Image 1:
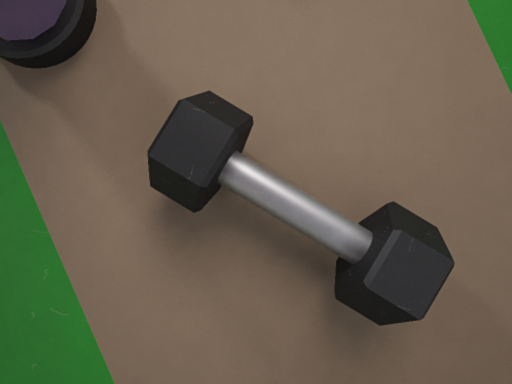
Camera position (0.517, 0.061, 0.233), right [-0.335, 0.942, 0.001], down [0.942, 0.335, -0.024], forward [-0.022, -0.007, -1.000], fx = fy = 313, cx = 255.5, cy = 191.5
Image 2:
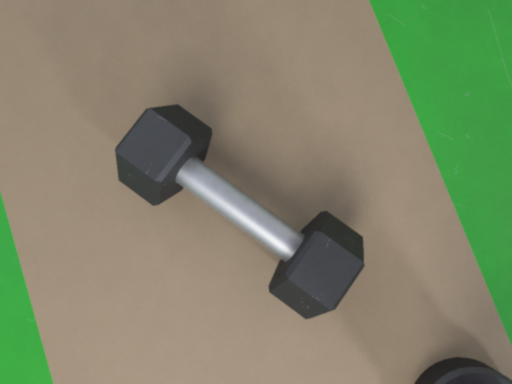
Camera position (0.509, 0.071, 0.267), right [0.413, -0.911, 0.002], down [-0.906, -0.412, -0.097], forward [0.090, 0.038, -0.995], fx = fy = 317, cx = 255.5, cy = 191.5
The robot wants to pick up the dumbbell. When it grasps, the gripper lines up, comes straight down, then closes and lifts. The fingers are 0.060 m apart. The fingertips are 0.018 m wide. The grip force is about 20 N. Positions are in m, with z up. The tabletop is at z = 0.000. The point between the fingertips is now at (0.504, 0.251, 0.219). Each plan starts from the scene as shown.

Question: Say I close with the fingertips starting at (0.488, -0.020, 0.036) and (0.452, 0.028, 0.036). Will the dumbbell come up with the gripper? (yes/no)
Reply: no

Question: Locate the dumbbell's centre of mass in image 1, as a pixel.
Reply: (293, 207)

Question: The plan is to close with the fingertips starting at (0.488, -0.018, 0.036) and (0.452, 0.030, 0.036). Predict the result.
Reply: It slips out of the fingers as they lift.
